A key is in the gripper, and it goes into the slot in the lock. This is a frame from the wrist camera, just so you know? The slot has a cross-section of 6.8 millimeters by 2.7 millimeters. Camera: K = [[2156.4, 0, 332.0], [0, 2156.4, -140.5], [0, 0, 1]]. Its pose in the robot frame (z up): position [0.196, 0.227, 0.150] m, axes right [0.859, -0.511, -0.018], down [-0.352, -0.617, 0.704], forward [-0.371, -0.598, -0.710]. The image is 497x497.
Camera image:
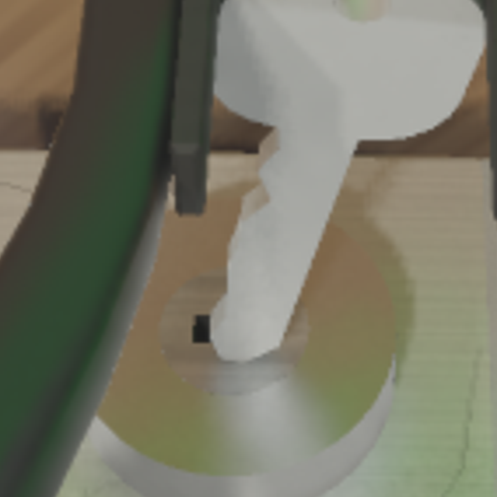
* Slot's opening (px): [234, 329]
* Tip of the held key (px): [233, 348]
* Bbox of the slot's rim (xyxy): [192, 314, 275, 344]
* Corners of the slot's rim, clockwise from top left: [194, 314], [275, 316], [274, 344], [192, 342]
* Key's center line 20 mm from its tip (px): [282, 208]
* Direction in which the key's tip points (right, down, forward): [-0.22, 0.69, 0.69]

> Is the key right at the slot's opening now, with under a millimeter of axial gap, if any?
Yes
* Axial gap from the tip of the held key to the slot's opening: 1 mm
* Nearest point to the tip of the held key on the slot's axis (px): [233, 325]
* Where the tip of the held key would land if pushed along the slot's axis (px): [233, 351]

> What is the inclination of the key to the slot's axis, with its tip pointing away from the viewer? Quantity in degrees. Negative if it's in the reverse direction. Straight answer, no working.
+1

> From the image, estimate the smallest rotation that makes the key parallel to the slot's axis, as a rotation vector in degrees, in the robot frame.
[0, 0, 13]

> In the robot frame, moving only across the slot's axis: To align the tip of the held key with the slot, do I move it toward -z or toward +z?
-z

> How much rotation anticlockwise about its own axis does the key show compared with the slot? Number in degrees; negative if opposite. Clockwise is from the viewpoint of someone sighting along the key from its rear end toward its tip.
0

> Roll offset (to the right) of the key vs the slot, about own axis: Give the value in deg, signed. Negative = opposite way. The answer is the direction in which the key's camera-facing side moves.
0

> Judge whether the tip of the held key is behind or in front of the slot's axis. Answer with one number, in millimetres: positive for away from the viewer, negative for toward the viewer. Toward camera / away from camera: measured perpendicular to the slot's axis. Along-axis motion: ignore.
-2

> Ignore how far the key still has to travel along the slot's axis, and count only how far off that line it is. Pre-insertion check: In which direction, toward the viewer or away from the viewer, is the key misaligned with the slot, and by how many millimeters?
Toward the viewer, 2 mm

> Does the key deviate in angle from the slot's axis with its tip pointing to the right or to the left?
Left

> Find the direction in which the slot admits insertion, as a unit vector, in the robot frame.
[-0.51, -0.86, 0.00]
